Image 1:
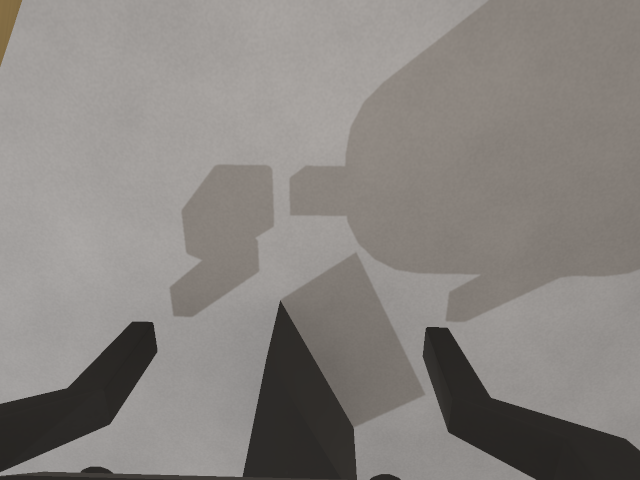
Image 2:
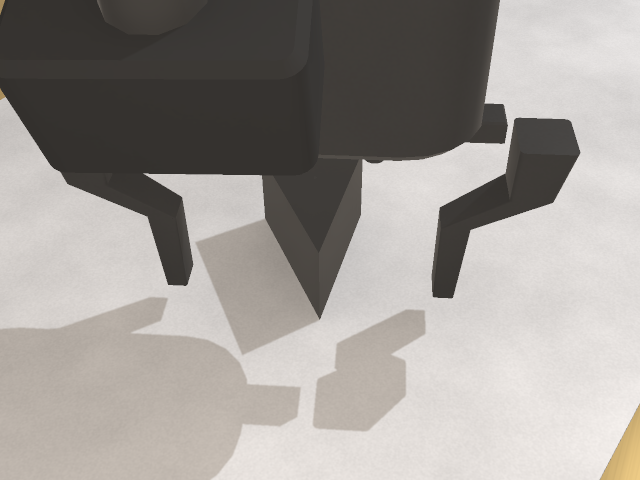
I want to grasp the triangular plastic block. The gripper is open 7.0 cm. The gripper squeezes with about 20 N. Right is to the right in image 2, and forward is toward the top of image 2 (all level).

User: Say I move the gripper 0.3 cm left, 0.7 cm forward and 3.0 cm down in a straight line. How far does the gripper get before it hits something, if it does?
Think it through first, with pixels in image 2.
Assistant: Path of the gripper's tip: (310, 280) to (303, 331)
Height above the table: 1.0 cm to -2.0 cm
After 1.0 cm, a finger hits the table at (425, 314).
Answer: About 1.0 cm
